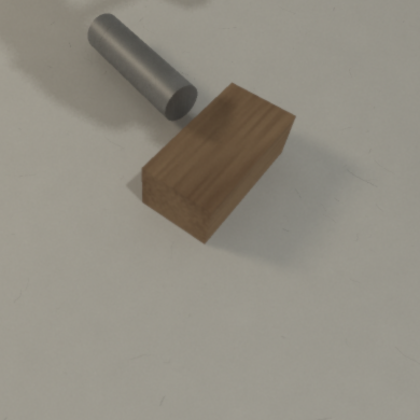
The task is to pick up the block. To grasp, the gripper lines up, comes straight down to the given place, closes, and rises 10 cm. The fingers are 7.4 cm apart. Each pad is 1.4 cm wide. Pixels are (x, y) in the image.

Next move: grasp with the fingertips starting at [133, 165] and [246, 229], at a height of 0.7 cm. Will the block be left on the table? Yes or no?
No
